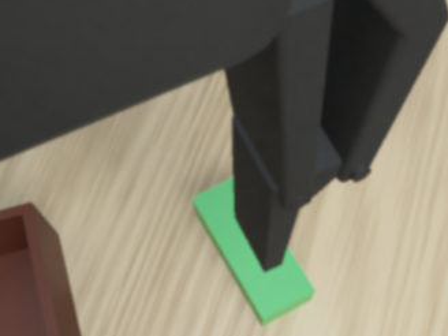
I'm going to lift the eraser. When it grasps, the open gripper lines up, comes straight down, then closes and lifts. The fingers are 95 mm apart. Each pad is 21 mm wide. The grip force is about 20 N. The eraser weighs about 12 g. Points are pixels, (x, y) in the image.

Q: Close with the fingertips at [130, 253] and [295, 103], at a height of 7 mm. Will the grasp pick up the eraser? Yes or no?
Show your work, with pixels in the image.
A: Way in: clear.
The fingers overlap it by 6 mm from their tips.
They meet a corner or a slope.
That's too steep for friction to hold.
Answer: No
